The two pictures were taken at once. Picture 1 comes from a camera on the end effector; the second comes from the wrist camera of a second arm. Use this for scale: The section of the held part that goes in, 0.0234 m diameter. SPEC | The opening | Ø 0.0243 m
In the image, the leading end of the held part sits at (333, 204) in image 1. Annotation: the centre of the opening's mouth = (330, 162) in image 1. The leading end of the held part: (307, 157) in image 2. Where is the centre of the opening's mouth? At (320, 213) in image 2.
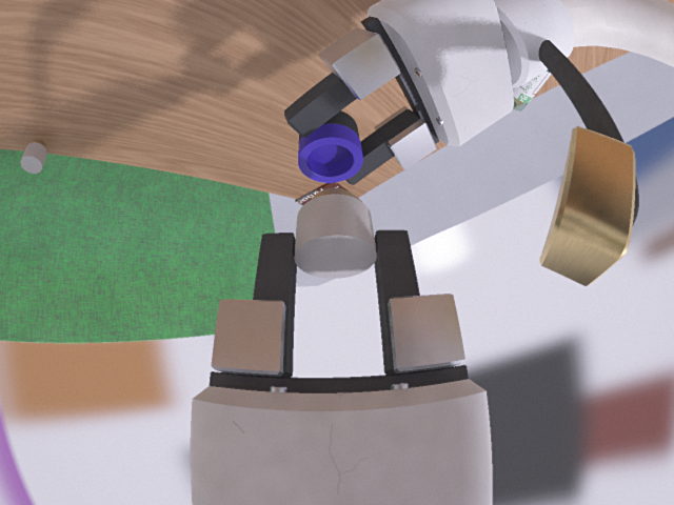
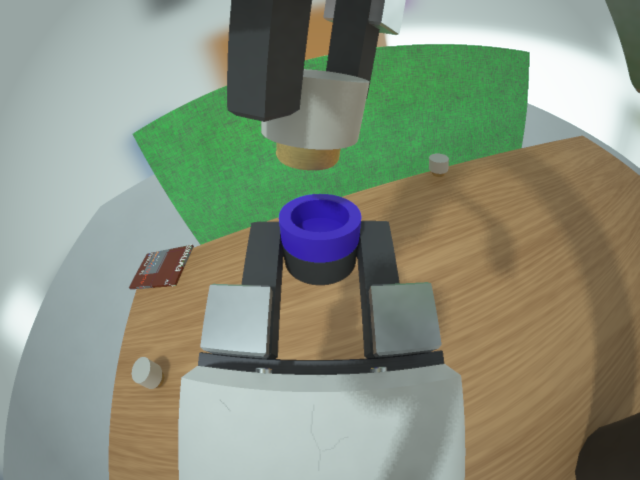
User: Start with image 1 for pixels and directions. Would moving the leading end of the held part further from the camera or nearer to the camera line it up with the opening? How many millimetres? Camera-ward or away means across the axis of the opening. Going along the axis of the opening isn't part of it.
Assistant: 5 mm nearer
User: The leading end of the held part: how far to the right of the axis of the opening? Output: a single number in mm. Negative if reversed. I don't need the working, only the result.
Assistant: 0
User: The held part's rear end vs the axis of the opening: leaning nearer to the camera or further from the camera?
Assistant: nearer
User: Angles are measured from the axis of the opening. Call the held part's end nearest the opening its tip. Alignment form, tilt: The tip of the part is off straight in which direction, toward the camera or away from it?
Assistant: The tip is off straight by 8° away from the camera.
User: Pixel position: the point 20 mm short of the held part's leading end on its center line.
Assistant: (334, 237)
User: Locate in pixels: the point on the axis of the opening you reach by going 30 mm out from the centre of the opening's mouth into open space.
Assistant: (333, 208)
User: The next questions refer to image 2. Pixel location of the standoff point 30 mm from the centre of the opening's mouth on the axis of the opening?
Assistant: (319, 143)
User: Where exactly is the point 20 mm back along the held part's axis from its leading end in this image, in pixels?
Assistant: (312, 105)
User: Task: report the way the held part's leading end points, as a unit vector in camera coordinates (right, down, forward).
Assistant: [-0.12, 0.73, 0.67]
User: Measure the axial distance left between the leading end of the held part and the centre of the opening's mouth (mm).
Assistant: 24
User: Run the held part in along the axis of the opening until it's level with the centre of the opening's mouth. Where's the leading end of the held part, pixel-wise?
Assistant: (309, 210)
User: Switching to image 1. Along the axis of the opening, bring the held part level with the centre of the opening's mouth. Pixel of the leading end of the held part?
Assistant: (331, 168)
